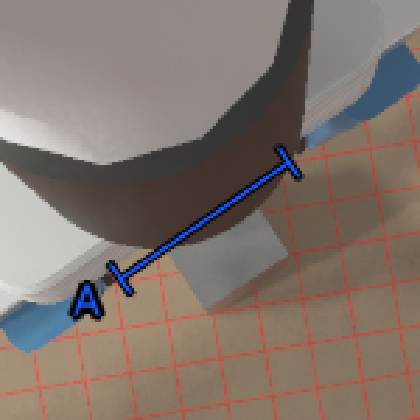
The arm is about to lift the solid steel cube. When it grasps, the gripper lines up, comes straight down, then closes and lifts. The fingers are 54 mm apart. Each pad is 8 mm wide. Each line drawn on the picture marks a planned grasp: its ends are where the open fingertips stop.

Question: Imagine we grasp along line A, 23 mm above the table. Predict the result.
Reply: It's held firmly, and lifts cleanly.
